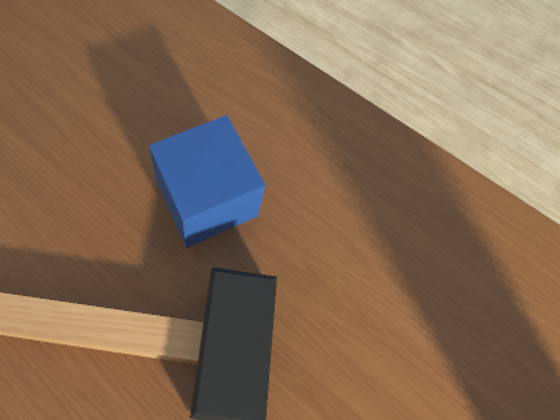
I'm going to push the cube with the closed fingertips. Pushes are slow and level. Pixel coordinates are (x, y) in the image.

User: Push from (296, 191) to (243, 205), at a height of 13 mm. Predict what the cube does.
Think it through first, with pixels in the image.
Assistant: In the image, it goes mostly left.
The center of mass is at (206, 182). Projected to the push's height, it's at (206, 191).
The push's line passes below the center of mass.
Pushing left, below the center of mass, turns it clockwise.
Answer: It slides, and turns clockwise by about 5° (seen from above).
